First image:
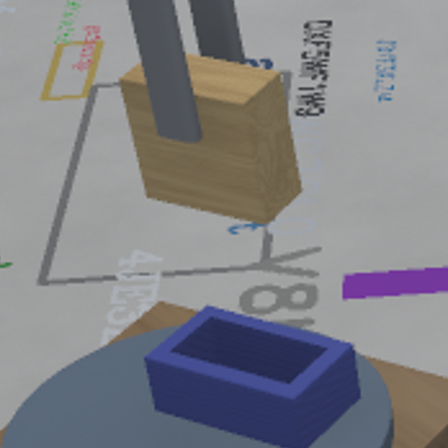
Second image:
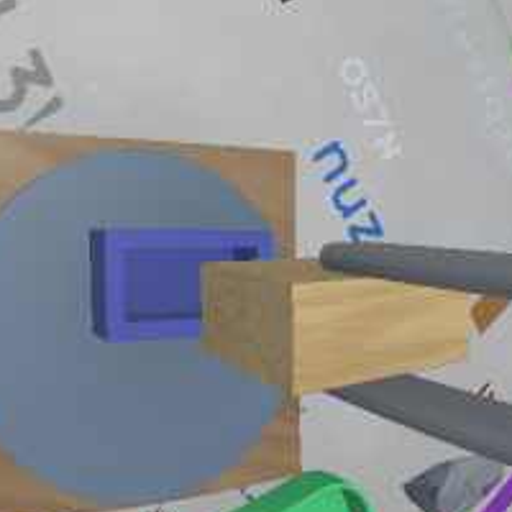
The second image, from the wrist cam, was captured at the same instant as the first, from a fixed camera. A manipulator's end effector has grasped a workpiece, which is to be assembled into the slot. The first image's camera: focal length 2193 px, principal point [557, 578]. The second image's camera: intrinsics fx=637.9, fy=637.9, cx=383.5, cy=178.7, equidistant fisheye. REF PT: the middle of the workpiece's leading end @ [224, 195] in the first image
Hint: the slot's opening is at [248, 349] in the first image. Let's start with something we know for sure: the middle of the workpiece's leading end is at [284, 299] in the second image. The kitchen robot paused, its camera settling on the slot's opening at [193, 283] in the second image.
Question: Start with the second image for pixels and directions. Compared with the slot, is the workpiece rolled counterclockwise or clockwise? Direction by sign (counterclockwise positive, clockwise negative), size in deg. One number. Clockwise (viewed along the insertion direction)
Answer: 1
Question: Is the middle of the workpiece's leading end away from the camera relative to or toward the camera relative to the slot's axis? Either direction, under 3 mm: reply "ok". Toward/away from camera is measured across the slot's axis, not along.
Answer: ok
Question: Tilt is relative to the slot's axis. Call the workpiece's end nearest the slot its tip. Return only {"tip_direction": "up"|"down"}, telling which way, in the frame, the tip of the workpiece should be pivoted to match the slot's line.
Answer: {"tip_direction": "down"}
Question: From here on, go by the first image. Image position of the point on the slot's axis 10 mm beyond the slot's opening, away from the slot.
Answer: [243, 321]
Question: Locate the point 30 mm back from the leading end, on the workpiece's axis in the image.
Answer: [204, 102]
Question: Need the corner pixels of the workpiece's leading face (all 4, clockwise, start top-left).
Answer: [146, 198], [184, 166], [302, 192], [266, 226]
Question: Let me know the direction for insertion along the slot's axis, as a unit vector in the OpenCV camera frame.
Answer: [0.06, 0.77, 0.63]
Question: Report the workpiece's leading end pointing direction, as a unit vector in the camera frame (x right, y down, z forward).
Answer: [0.08, 0.75, 0.66]
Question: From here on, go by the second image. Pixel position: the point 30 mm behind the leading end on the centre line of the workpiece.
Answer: [364, 320]
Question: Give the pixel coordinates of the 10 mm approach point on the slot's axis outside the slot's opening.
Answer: [206, 286]
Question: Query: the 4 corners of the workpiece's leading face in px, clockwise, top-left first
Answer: [200, 262], [357, 254], [357, 330], [202, 349]
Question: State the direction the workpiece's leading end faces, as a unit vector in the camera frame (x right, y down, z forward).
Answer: [-0.63, 0.02, 0.78]
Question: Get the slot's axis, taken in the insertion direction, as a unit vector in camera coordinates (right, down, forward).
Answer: [-0.63, 0.07, 0.77]
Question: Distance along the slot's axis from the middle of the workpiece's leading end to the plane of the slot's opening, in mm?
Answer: 52.8 mm
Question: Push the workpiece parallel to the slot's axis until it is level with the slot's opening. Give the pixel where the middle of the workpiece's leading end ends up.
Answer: [196, 283]
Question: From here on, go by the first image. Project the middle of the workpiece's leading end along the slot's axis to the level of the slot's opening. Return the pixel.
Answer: [251, 350]
